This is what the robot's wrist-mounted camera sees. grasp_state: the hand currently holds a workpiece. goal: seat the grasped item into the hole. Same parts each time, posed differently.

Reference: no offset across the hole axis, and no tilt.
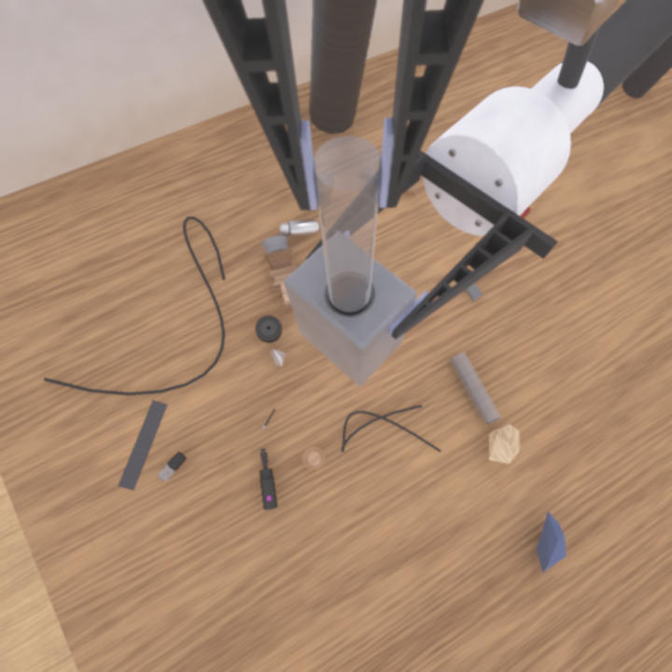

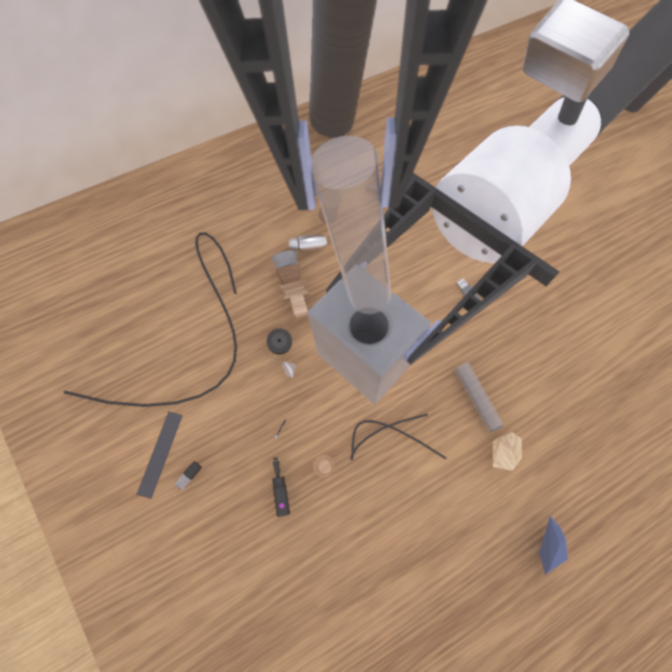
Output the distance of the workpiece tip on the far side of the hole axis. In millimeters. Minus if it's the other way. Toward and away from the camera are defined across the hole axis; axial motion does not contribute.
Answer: +5.9
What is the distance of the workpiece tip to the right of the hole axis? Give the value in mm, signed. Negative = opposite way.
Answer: -0.7
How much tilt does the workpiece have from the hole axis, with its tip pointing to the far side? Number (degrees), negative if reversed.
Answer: -0.4
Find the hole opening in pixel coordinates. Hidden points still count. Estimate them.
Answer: (369, 324)
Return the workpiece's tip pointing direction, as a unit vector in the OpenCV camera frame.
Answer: [0.17, 0.37, 0.92]
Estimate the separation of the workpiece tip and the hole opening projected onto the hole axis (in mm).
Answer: 24.6

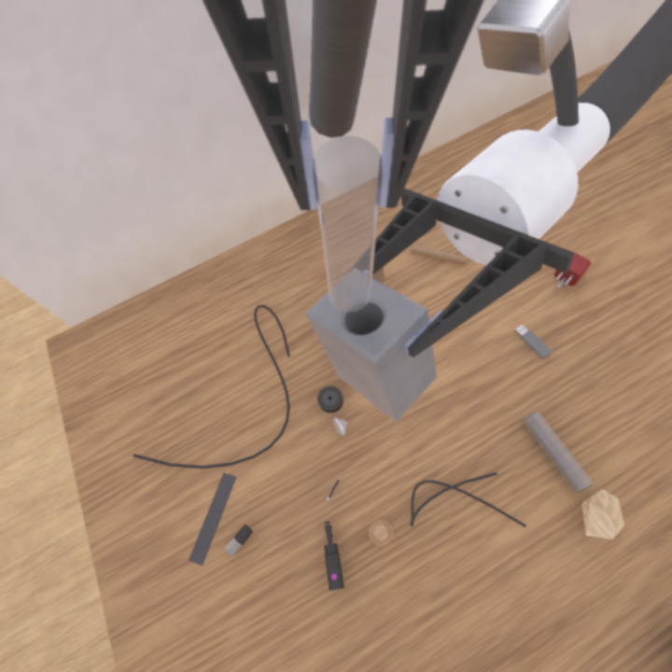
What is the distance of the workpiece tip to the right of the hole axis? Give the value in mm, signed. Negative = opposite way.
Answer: -2.7
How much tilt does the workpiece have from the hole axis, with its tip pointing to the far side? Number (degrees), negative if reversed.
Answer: +16.8
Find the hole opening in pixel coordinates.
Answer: (363, 316)
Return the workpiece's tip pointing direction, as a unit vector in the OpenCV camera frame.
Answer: [0.04, 0.35, 0.94]
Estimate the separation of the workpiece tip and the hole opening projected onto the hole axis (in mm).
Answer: 21.5

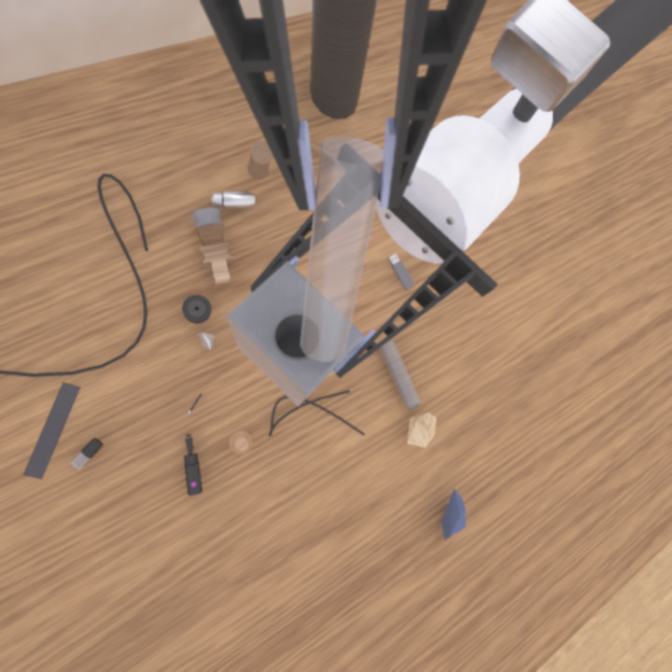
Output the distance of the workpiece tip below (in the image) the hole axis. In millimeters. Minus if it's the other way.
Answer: +7.6
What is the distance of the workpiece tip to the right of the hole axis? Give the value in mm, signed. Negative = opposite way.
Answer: +11.6
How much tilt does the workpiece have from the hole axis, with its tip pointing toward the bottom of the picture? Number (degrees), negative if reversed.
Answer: +31.6
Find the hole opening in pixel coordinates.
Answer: (297, 335)
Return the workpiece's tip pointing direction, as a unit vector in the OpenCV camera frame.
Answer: [-0.13, 0.70, 0.70]
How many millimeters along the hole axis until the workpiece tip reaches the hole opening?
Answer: Hard to tell when looking along the axis: roughly 2 to 24 mm. A look from the side would help.

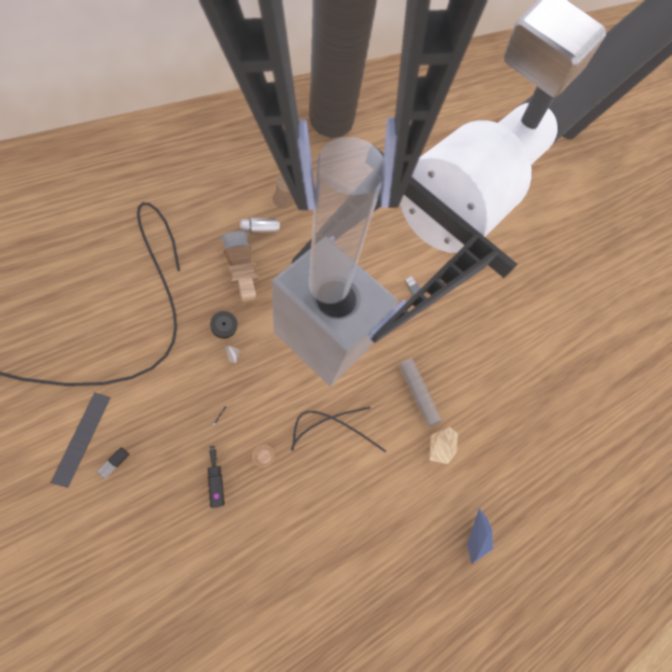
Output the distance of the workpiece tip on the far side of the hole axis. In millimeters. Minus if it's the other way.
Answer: +0.7
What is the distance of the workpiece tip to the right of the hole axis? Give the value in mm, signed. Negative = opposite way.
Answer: -5.7
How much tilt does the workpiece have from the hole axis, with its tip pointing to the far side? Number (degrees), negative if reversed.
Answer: +4.3
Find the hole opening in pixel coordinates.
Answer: (336, 297)
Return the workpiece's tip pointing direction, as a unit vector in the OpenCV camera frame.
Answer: [-0.09, 0.29, 0.95]
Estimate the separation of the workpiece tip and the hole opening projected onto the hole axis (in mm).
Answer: 10.7

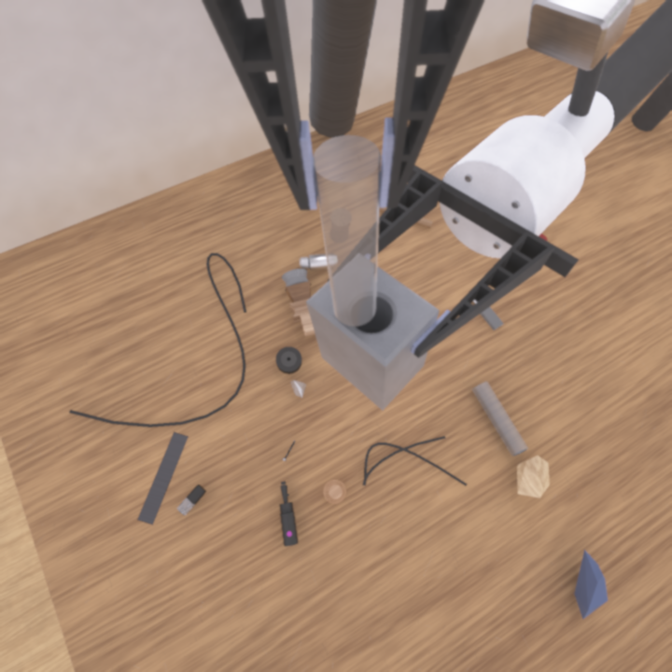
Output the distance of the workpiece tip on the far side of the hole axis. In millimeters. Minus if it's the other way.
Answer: -1.2
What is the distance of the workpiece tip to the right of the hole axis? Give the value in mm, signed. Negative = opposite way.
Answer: -8.7
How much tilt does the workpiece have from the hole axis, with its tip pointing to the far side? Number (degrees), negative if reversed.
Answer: -1.4
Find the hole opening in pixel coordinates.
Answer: (371, 312)
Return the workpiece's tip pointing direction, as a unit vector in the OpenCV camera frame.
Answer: [0.07, 0.46, 0.89]
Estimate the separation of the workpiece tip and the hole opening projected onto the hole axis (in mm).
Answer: 7.0

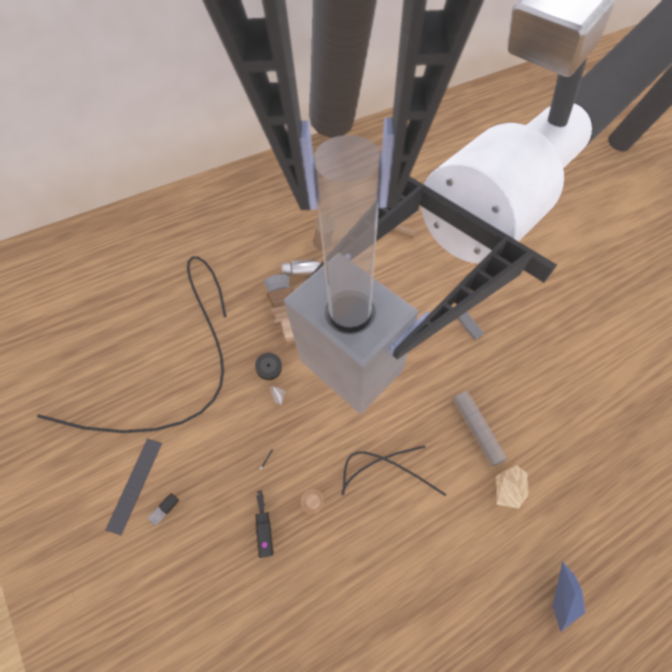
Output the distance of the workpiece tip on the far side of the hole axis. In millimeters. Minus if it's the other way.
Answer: +0.2
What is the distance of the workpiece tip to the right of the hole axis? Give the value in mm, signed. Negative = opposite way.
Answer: 0.0
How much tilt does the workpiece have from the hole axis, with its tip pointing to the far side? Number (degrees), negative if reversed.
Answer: 0.0
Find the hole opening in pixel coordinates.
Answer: (350, 311)
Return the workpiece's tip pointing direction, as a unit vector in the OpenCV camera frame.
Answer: [0.04, 0.46, 0.89]
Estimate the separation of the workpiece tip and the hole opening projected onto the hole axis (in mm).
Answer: 2.1

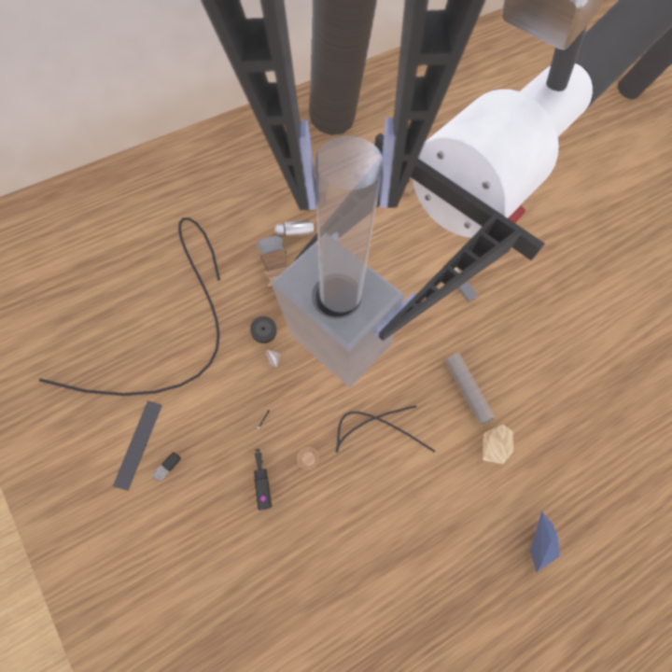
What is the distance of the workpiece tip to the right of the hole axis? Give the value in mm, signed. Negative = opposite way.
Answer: +2.1
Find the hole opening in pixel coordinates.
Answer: (336, 295)
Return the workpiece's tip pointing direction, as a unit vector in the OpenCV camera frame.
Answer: [-0.02, 0.35, 0.94]
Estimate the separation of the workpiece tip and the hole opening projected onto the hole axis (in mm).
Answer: 1.6
